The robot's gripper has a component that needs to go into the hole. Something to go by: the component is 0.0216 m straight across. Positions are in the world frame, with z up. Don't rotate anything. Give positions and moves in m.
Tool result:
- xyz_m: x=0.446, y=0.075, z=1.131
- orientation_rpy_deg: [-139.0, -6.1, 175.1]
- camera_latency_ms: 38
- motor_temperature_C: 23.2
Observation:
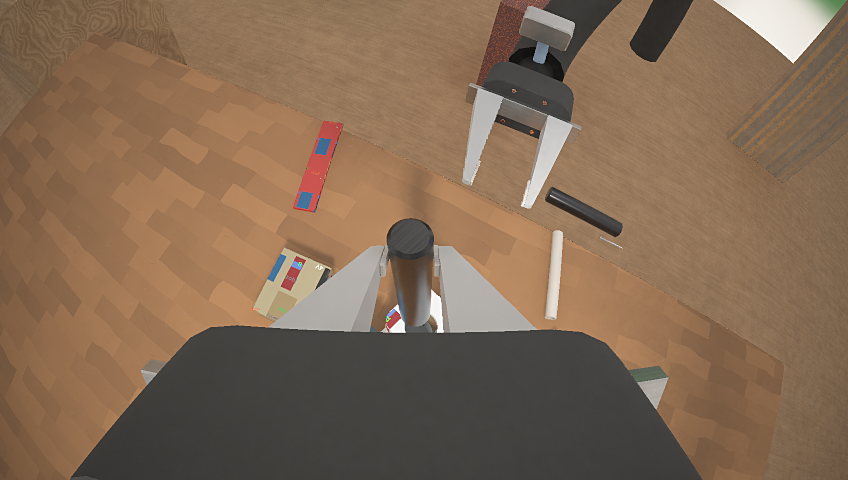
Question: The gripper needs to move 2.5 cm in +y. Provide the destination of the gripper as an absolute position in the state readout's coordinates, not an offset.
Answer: x=0.446, y=0.100, z=1.131
